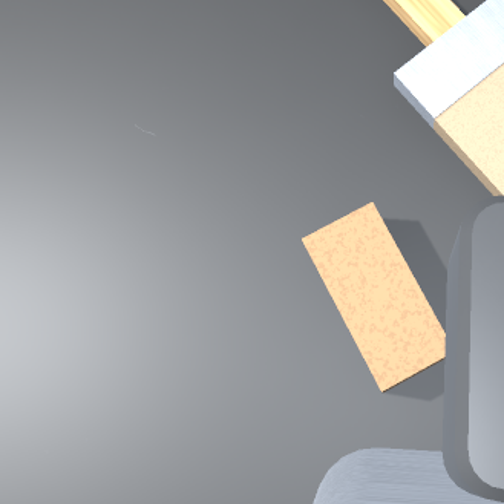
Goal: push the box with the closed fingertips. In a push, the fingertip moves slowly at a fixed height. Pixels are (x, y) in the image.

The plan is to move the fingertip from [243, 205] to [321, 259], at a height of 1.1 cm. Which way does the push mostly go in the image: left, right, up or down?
right

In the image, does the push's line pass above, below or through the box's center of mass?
Through it

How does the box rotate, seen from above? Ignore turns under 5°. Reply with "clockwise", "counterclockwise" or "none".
none
